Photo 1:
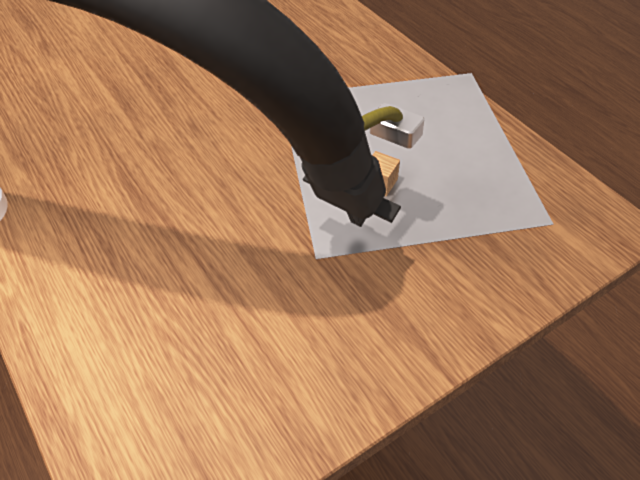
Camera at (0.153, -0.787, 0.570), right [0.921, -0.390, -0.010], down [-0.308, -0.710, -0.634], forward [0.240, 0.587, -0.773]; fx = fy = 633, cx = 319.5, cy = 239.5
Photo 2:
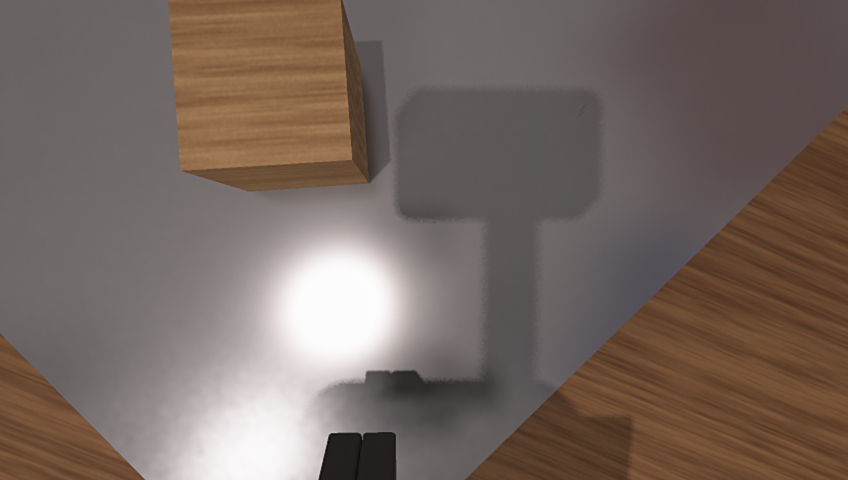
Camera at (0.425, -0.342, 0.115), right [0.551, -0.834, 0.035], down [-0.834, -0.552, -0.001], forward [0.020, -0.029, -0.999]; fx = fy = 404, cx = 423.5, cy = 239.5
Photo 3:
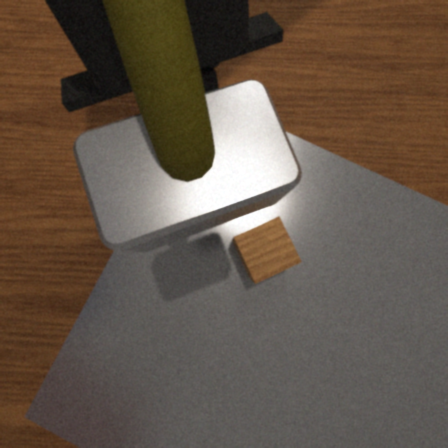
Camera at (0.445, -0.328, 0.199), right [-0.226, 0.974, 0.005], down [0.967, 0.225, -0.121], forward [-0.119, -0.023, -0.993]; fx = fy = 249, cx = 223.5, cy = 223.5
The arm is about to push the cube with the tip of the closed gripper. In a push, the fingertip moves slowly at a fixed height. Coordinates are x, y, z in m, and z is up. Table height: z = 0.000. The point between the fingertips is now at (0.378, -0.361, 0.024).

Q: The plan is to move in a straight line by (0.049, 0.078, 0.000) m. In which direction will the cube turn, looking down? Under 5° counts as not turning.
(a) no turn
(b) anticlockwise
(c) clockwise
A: c
